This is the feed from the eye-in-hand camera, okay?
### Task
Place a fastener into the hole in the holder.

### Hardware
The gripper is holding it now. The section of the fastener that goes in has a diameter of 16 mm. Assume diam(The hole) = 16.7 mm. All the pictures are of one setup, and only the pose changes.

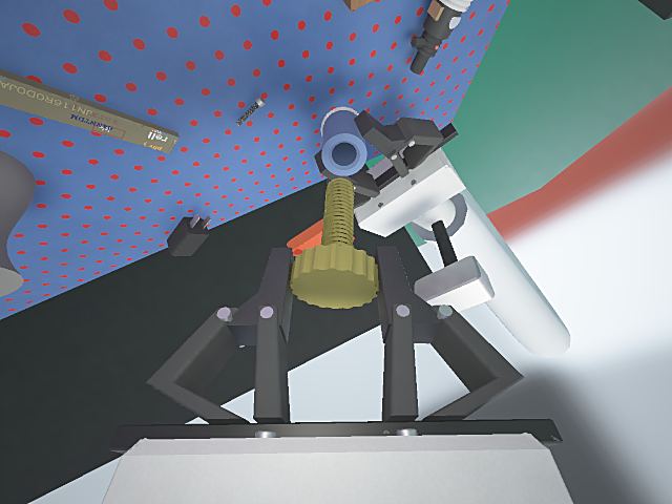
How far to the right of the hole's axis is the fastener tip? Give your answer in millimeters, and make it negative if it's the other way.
-3
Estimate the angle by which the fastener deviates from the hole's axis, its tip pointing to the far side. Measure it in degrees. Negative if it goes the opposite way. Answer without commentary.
-8.0
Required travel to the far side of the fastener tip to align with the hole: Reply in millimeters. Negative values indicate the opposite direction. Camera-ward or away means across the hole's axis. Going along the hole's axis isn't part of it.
0
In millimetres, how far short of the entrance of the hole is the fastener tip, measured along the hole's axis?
36 mm

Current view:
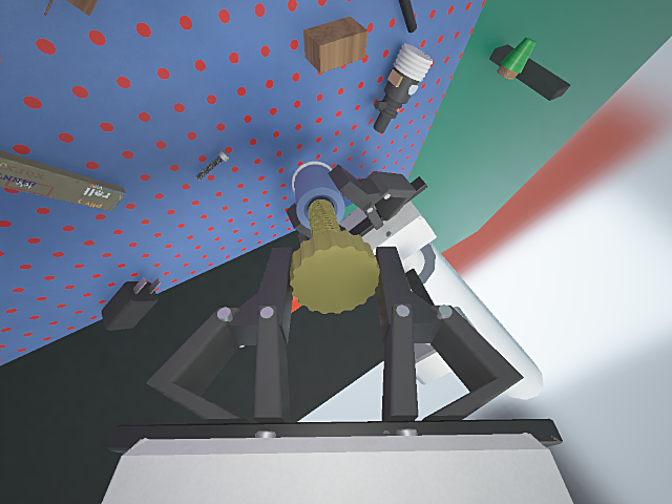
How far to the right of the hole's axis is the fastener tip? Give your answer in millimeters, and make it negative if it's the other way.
0
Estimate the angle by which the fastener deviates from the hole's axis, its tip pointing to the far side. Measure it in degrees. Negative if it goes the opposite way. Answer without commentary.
1.0
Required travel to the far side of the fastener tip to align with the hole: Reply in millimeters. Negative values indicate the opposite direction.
0
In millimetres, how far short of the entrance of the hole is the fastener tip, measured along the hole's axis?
0 mm

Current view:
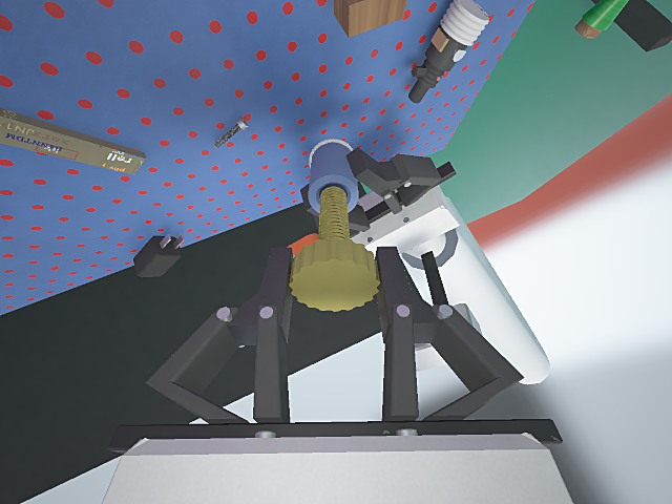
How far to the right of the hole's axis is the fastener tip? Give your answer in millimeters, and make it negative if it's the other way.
0
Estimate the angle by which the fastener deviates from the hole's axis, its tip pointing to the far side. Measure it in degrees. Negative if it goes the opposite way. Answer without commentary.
0.0
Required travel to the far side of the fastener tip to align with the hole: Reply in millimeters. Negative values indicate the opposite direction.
0
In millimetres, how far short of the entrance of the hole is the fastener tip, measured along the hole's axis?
0 mm

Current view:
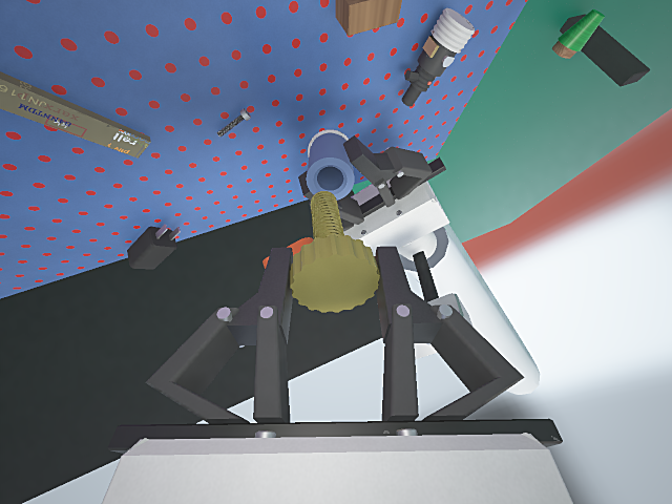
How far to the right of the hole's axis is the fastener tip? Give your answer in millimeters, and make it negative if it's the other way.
-4
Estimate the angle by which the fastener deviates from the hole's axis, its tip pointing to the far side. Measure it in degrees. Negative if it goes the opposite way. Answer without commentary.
0.0
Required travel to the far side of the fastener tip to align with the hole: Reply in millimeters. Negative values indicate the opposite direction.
-6
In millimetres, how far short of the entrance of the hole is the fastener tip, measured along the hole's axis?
15 mm

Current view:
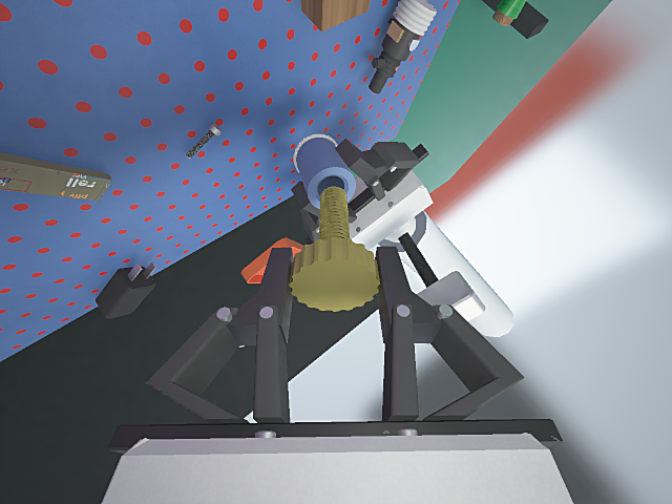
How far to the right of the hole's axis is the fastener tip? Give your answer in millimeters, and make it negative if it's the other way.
-1
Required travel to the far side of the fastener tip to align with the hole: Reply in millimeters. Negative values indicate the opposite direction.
-2
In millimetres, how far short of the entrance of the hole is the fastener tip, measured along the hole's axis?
4 mm
